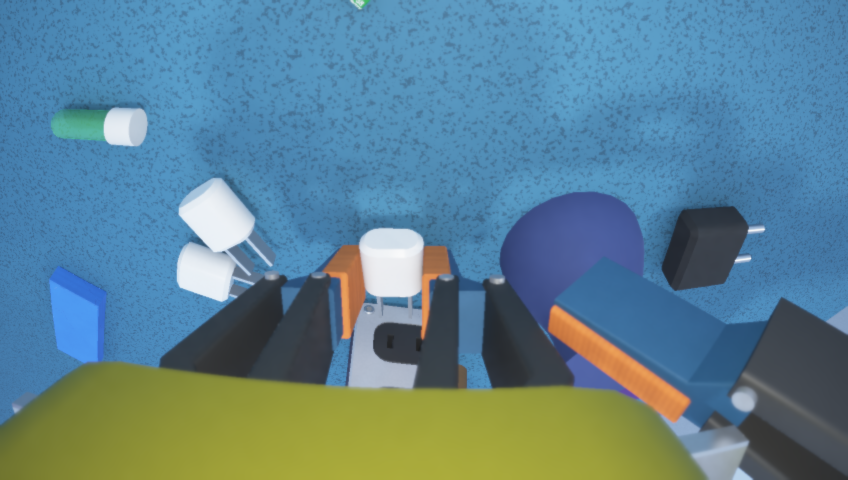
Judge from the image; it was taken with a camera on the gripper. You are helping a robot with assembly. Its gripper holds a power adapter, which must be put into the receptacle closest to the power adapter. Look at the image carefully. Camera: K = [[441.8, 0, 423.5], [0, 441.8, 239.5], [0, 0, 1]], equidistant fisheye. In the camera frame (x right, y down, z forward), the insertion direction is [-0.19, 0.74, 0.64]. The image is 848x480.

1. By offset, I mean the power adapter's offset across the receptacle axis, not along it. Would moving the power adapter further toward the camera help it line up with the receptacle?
Yes
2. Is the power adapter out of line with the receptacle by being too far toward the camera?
No
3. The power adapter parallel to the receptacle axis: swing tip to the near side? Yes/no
yes
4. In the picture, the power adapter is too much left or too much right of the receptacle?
Too much left
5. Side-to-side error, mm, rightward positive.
-7 mm
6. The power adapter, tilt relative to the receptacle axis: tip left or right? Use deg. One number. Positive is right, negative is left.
10
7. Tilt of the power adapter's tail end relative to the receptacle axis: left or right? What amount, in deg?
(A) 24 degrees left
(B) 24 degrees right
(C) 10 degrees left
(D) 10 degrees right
C
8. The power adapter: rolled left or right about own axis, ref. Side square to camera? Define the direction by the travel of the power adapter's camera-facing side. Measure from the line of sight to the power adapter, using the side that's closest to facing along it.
left
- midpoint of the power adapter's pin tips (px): [395, 313]
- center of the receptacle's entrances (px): [404, 342]
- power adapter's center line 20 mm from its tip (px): [393, 281]
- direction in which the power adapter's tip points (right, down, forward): [0.00, 0.75, 0.66]
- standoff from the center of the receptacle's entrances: 9 mm
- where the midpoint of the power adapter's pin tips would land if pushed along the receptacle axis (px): [392, 326]
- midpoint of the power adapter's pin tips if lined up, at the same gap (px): [408, 330]
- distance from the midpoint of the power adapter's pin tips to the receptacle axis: 10 mm
